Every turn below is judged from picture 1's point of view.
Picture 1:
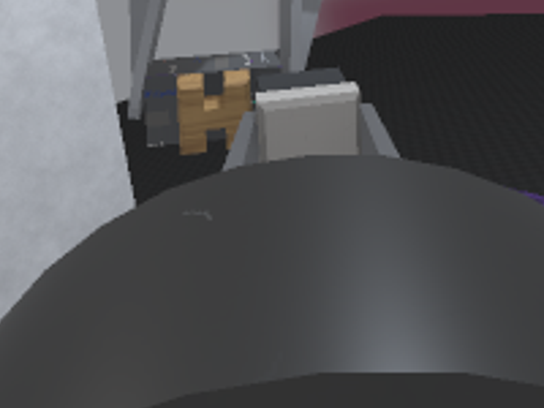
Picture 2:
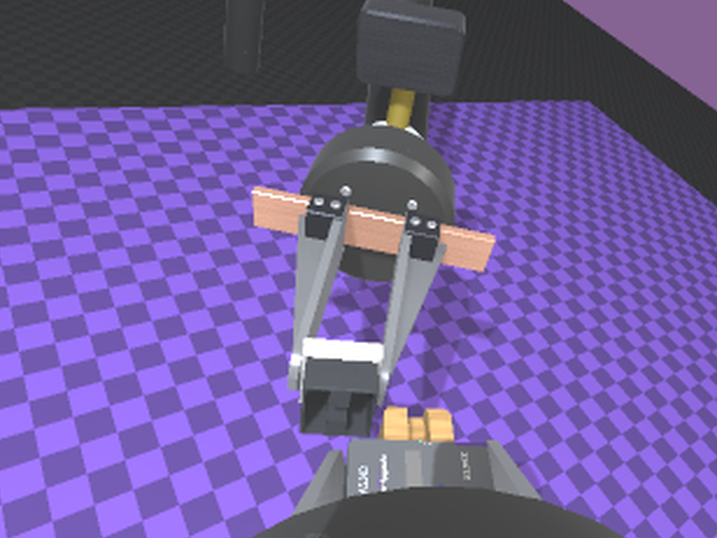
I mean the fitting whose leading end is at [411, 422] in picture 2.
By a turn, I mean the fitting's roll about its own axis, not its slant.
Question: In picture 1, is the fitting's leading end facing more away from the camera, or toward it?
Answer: toward
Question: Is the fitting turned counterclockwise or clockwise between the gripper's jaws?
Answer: counterclockwise
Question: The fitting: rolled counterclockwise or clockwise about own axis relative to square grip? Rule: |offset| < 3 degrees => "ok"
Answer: counterclockwise
